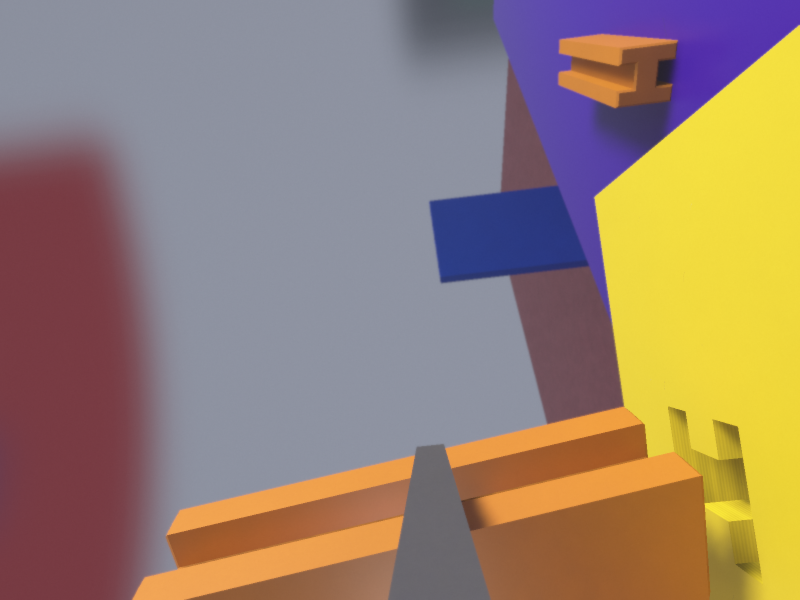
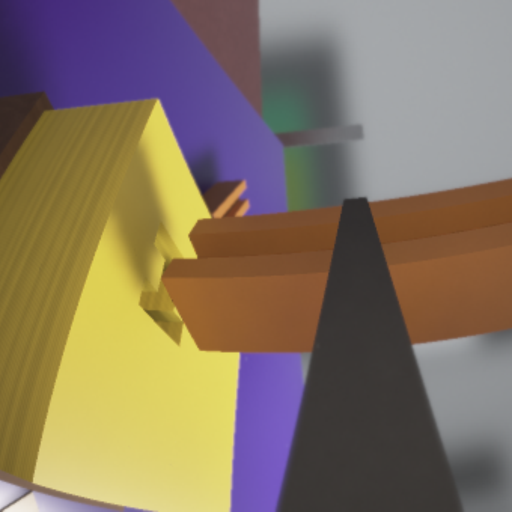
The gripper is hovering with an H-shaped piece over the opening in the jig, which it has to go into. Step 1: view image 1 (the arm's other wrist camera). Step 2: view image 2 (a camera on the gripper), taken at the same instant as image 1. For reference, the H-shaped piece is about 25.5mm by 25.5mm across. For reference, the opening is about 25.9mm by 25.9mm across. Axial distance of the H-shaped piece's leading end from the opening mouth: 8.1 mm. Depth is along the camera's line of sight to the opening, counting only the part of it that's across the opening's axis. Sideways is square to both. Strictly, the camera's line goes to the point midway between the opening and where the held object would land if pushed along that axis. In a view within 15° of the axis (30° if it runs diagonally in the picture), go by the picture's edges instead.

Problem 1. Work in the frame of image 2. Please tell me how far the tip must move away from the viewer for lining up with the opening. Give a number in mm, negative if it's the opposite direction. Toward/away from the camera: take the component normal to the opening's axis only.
1.1

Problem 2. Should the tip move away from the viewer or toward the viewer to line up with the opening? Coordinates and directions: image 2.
away

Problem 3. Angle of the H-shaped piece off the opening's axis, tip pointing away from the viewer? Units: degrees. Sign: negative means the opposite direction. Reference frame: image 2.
7

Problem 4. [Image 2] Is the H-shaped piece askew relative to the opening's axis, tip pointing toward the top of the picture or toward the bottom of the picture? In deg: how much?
0°

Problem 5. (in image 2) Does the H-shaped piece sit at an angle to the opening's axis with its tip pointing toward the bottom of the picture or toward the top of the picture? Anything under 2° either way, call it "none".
none

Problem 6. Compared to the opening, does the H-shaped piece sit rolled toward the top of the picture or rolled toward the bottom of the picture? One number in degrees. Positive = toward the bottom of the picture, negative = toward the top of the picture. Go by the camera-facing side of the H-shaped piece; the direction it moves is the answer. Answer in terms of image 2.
-19

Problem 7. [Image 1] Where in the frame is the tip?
(667, 493)

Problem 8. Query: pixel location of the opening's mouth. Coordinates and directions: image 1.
(708, 483)

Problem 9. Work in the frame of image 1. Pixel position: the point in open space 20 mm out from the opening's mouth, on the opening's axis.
(604, 493)

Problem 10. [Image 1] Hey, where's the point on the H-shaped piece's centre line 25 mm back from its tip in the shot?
(541, 524)

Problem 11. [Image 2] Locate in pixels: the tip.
(195, 284)

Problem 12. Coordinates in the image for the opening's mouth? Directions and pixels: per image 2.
(169, 286)

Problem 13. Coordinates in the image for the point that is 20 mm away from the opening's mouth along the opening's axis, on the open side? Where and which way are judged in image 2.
(239, 286)

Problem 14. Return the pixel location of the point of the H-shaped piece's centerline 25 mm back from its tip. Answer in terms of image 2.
(285, 281)

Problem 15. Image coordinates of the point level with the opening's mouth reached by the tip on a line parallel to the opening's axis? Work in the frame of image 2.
(167, 283)

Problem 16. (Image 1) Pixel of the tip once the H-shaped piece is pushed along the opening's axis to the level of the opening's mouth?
(709, 489)

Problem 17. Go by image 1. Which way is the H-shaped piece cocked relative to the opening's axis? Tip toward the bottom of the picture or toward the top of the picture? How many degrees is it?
7° up

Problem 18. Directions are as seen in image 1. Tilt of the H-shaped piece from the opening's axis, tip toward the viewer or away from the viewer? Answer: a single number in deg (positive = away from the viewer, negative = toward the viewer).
1
